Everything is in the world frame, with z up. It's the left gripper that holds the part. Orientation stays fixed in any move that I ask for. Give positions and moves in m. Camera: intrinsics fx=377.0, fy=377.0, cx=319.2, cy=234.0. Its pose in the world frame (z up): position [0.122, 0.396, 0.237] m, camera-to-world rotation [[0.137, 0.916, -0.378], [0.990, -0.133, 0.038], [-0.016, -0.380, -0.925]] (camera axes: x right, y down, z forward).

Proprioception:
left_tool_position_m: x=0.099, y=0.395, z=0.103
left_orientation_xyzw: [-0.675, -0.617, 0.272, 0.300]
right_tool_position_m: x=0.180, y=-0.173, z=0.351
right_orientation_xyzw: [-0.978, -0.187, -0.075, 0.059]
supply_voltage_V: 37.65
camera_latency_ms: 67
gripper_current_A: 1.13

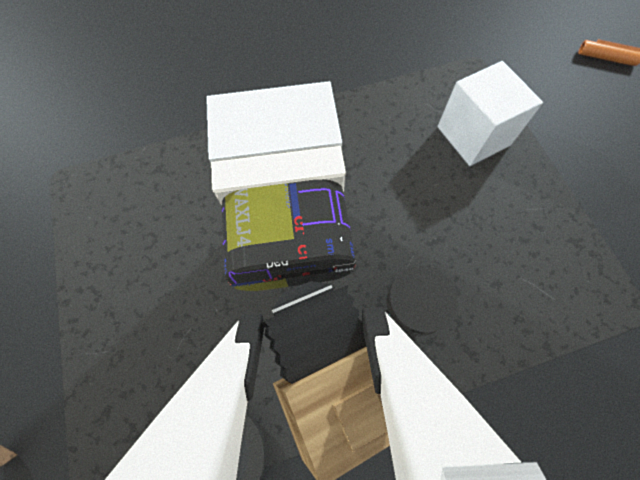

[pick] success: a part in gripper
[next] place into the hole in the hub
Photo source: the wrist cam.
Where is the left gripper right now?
x=0.099, y=0.395, z=0.103

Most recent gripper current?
1.13 A
